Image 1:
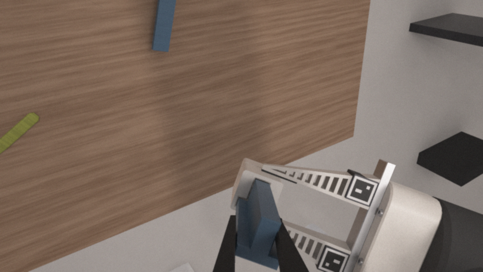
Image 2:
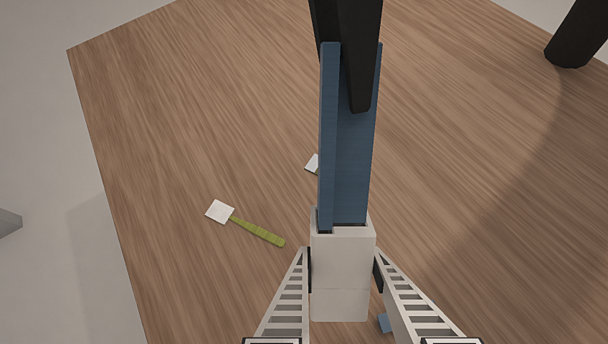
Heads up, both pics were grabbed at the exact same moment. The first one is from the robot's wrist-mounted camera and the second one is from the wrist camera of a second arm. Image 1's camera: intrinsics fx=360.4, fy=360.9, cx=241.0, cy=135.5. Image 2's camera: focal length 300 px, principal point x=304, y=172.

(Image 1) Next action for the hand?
It's lined up and straight, so push it straight in.
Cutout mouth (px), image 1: x=256, y=196
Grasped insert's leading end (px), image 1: x=256, y=196
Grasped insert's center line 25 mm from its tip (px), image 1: x=258, y=208
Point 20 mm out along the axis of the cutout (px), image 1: x=257, y=205
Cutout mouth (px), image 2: x=340, y=219
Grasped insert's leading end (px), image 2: x=340, y=218
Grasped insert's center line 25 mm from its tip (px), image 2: x=343, y=166
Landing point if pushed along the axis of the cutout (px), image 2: x=340, y=219
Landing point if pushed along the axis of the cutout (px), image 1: x=256, y=196
